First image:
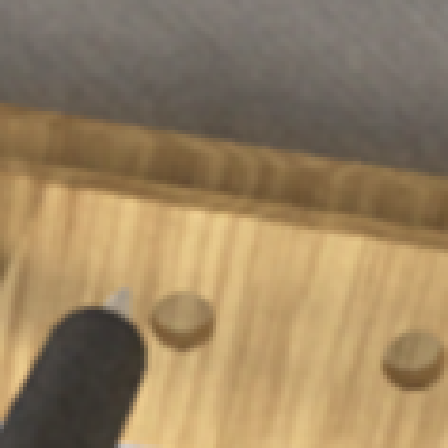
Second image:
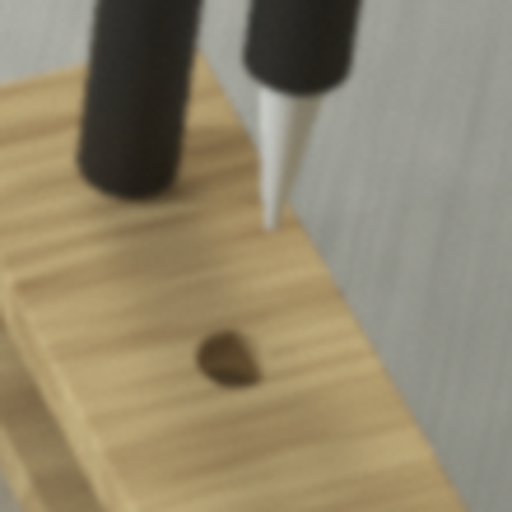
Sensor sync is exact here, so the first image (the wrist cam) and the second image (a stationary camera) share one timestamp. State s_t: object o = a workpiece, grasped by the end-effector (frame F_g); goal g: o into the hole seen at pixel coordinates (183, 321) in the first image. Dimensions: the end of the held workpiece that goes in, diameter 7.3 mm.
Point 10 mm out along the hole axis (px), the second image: (244, 294)
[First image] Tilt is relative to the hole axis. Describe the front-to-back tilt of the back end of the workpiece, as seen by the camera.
Leaning toward the camera
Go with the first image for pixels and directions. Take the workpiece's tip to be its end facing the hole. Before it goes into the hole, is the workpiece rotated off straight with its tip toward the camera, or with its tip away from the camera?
It's rotated with its tip away from the camera.
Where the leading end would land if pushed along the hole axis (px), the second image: (261, 291)
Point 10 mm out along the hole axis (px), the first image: (182, 356)
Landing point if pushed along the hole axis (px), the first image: (128, 260)
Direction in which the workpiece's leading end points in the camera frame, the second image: [-0.05, 0.70, 0.71]
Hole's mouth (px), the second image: (233, 359)
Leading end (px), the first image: (125, 293)
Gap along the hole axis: 10 mm
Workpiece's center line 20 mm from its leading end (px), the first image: (98, 353)
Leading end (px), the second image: (272, 226)
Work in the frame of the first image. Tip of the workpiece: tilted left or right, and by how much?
Right by 7°
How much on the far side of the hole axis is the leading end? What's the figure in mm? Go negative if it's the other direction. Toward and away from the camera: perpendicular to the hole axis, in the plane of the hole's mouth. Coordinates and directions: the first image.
-8
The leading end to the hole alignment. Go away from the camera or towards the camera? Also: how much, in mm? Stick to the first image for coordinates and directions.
8 mm away
